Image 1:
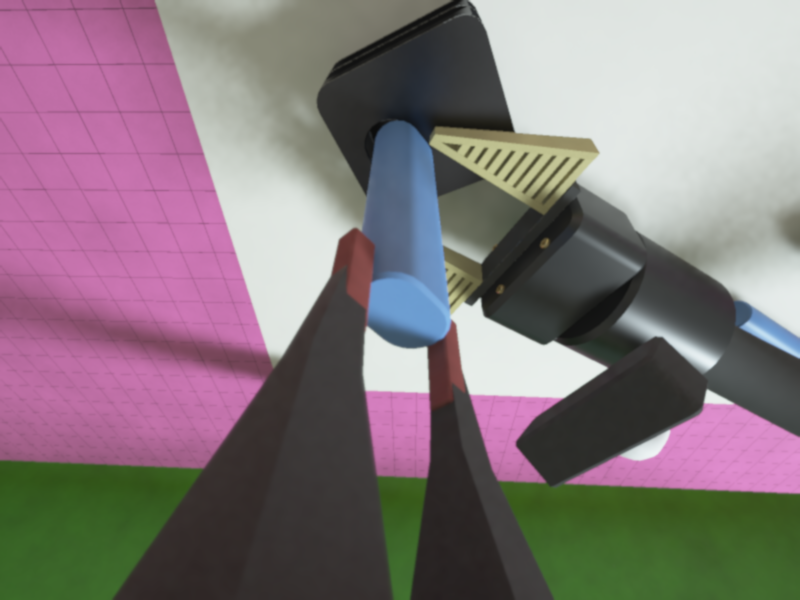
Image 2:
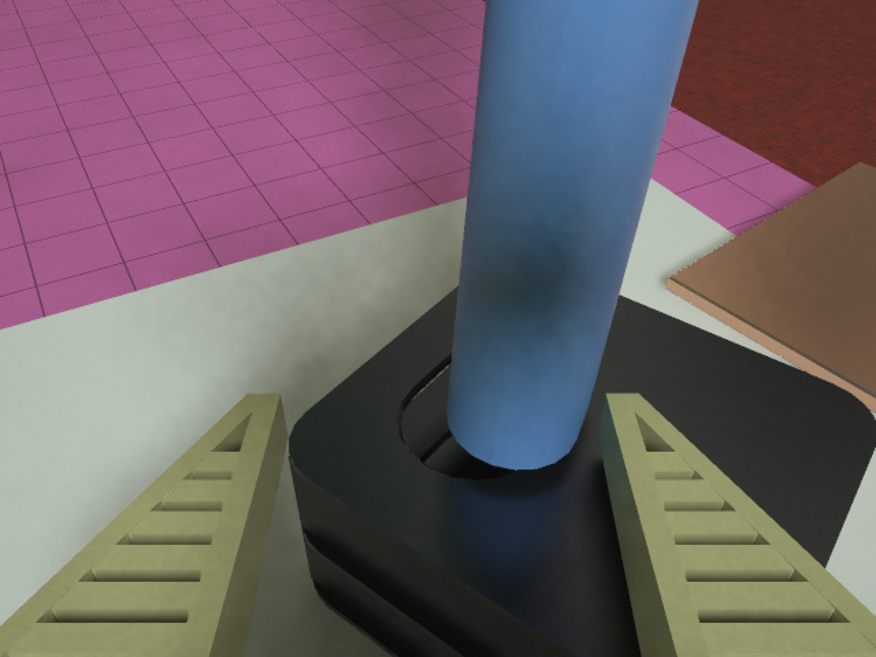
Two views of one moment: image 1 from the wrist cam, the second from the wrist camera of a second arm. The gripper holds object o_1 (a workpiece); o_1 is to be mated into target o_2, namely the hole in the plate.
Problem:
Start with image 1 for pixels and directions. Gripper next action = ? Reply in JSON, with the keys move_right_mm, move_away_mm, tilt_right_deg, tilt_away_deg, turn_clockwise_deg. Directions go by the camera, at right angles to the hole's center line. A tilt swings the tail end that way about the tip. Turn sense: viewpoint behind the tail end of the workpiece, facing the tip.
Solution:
{"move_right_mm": -4.2, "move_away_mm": 3.7, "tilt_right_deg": -2, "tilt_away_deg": 3, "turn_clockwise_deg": 15}
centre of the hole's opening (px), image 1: (394, 154)
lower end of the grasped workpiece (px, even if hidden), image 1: (404, 150)
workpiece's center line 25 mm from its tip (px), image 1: (403, 172)
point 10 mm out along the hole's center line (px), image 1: (393, 163)
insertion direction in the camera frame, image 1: [0.05, -0.68, 0.73]
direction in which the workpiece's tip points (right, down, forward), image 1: [0.02, -0.65, 0.76]
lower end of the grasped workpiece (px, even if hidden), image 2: (519, 404)
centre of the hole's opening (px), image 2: (488, 404)
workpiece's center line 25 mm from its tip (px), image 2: (542, 285)
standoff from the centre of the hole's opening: 0.0027 m
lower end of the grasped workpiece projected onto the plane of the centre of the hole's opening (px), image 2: (518, 415)
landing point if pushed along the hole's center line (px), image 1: (404, 147)
